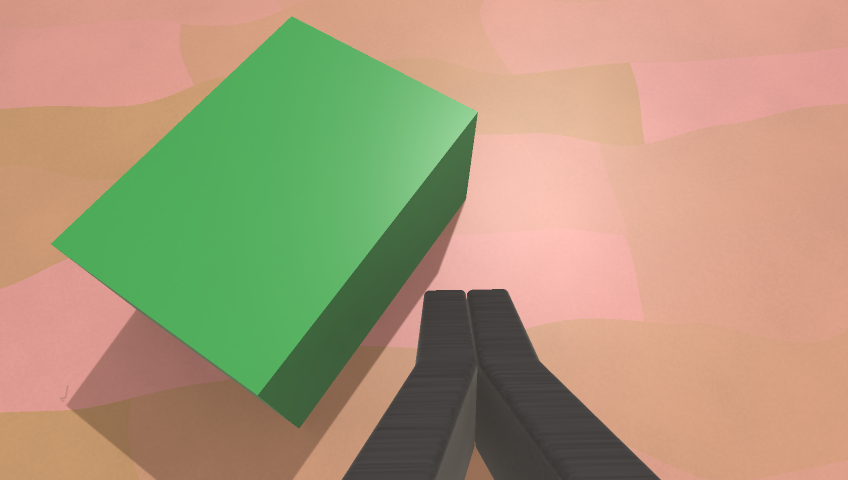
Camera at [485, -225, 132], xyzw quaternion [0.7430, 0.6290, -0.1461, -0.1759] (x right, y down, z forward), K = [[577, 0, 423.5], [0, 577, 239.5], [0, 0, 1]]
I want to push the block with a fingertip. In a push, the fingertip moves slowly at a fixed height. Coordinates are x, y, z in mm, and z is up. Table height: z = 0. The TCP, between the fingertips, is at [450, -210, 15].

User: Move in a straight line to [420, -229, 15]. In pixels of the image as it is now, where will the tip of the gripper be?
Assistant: [360, 222]

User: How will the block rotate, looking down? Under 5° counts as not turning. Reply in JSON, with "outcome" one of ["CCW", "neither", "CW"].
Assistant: {"outcome": "CCW"}
